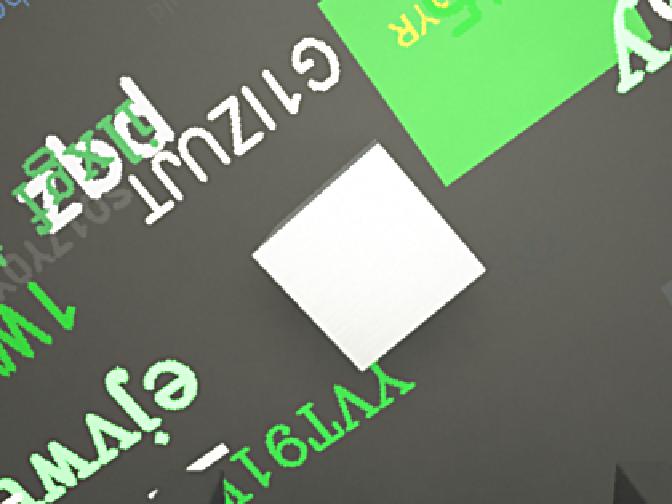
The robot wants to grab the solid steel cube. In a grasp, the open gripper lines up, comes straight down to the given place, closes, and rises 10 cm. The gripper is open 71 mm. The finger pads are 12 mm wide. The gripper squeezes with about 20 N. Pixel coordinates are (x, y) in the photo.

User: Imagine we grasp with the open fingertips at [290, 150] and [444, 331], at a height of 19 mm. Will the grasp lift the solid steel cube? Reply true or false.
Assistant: true
